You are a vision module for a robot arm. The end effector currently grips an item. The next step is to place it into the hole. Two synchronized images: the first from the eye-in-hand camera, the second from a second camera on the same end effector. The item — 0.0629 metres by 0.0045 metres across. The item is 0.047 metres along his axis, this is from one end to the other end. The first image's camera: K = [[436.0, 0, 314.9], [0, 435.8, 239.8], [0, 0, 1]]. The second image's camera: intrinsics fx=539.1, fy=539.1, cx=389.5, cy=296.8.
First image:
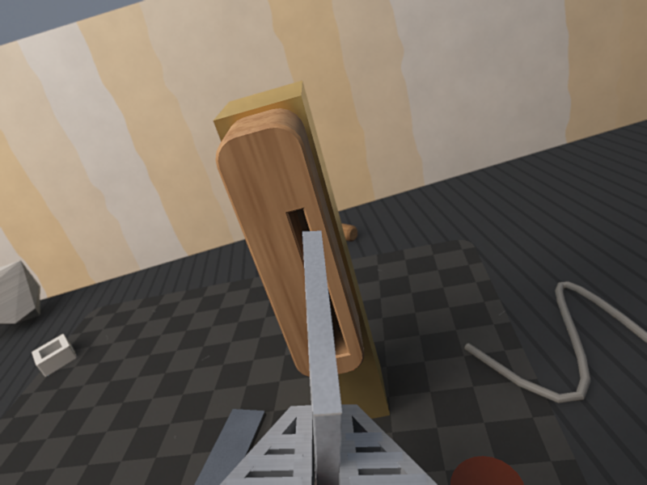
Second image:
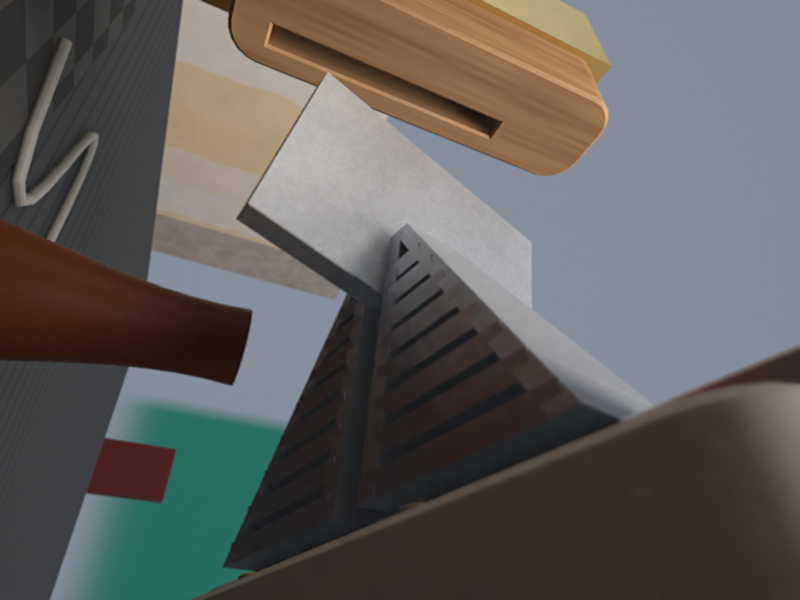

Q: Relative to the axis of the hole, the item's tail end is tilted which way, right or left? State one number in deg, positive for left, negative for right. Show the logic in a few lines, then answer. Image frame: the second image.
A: Leading end at (432, 170)
20 mm back along its center line: (420, 223)
If it were straight, that would be at (437, 230)
The difference has a component of 16.8 px left
At about 4.81 px/mm, that's 16.8 / 4.81 = 3.5 mm
Its tail end leans asin(3.5 / 20) = 10° that way, so its leading end points right
Answer: 10
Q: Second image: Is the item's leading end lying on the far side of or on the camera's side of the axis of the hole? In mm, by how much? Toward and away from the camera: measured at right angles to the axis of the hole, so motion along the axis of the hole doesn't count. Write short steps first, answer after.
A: The second image: leading end at (432, 170), hole at (390, 86)
The first image: leading end at (314, 317), hole at (320, 290)
Let g be the gap along the axis, d the offset away from the second image's camera, and s the offset to the right in the second image
s ≈ 9.3 mm
In the second image it looks 18.3 mm out along the axis: 0.5 g + 0.87 d - 0.05 s = 18.3
In the first image it looks 7.5 mm out along the axis: 0.57 g - 0.54 d - 0.62 s = 7.5
Solving: g = 28.3 mm, d = 5.3 mm
Answer: 5.3 mm to the far side
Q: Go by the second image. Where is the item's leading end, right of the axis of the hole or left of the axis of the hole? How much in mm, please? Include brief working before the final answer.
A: Leading end at (432, 170), hole at (390, 86)
Gap along the axis ≈ 28.4 mm
Pushed straight in, it lands at (426, 102)
Its miss has a component of 35.6 px right
Scale that way ≈ 3.82 px/mm
Offset = 35.6 / 3.82 = 9.3 mm
Answer: 9.3 mm right
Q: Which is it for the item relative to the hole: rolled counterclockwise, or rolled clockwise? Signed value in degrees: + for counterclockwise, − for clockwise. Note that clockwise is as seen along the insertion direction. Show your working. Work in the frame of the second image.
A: Across its leading end, its midline runs from (322, 79) to (524, 246)
Matched to the hole, that would run from (307, 106) to (545, 228)
So it's rolled about 14° clockwise
Answer: -14
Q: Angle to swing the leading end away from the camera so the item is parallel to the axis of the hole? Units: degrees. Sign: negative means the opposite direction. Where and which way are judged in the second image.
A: -6
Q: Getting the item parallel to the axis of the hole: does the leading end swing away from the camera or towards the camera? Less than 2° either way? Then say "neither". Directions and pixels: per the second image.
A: Towards
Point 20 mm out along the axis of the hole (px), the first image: (322, 326)
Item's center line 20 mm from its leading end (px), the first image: (319, 378)
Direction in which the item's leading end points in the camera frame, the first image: [-0.06, -0.63, 0.77]
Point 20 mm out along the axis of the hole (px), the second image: (390, 131)
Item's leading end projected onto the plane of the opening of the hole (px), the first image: (313, 265)
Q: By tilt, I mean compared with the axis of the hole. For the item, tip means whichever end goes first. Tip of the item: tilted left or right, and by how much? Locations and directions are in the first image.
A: Left by 2°
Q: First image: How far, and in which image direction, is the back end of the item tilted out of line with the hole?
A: 2° to the right
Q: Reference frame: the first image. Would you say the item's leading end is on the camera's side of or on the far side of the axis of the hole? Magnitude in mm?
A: 10.5 mm to the camera's side
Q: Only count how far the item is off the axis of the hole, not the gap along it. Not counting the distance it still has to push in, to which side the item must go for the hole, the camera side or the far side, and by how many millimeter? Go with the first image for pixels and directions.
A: To the far side, 10.5 mm.
